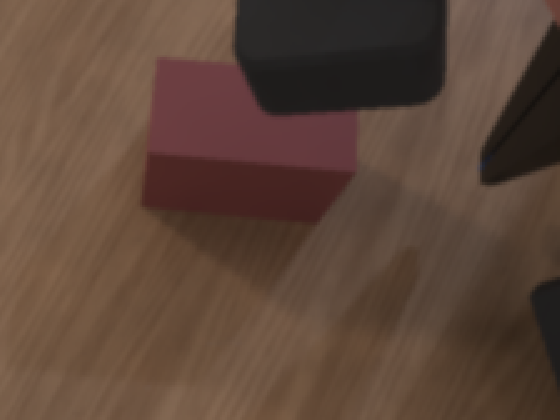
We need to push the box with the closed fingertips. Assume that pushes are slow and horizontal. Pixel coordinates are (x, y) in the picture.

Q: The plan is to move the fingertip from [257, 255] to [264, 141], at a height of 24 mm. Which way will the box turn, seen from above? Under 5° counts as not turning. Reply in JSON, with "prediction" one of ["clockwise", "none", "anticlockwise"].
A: {"prediction": "anticlockwise"}
